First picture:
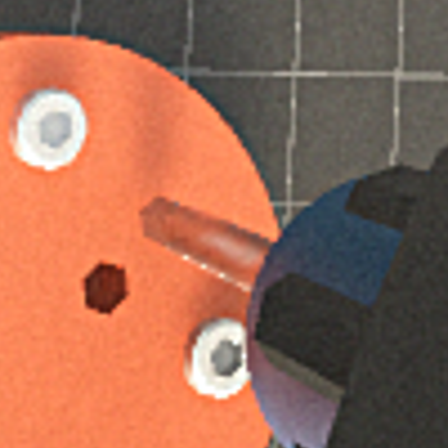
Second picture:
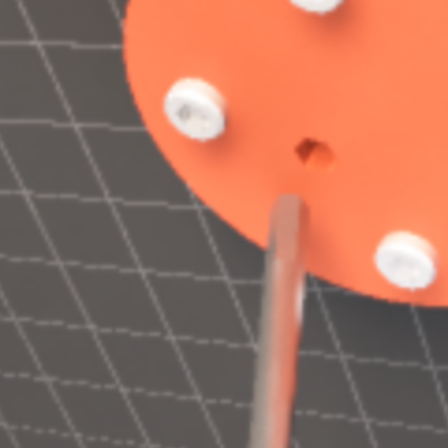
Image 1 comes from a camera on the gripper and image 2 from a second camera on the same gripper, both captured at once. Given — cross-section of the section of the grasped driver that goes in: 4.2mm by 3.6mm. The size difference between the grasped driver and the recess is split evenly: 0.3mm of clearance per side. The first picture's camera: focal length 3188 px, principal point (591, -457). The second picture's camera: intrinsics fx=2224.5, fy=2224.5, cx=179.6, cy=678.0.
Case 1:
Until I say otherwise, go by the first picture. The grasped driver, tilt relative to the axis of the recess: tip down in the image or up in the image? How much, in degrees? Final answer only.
Up, 4 degrees

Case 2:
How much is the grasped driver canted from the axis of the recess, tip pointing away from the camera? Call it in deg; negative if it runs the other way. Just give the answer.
19

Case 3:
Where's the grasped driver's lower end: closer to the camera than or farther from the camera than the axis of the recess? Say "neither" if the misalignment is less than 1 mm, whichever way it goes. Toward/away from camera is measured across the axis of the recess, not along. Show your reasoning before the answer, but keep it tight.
The first picture: tip at (160, 218), recess at (105, 287)
The second picture: tip at (290, 206), recess at (316, 155)
Let g be the gap along the axis, d the offset away from the first picture's camera, and s the offset downward in the first picture
s ≈ -6.6 mm
In the first picture it looks 3.3 mm out along the axis: 0.52 g + 0.85 d + 0.02 s = 3.3
In the second picture it looks 5.8 mm out along the axis: 0.78 g + 0.26 d - 0.57 s = 5.8
Solving: g = 1.6 mm, d = 3.1 mm
So: Farther

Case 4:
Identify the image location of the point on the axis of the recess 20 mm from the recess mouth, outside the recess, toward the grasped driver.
(231, 314)

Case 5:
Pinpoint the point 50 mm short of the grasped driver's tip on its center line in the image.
(305, 286)

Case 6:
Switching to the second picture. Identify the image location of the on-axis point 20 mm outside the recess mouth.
(241, 299)

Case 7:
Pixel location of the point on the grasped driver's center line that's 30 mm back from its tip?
(272, 420)

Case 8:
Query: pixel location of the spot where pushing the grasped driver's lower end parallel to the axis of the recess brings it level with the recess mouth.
(296, 194)

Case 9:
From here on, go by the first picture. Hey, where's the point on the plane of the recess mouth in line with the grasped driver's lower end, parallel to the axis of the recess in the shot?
(150, 217)

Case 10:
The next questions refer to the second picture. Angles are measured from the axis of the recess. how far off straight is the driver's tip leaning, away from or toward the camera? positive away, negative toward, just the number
+12°
